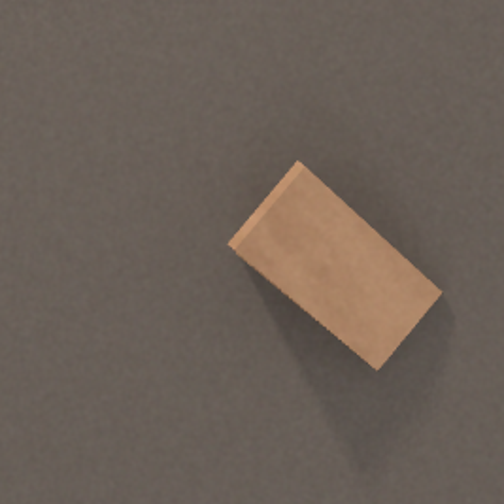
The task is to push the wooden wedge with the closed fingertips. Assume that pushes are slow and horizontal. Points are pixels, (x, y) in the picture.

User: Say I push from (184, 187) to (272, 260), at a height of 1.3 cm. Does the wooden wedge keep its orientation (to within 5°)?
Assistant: No.
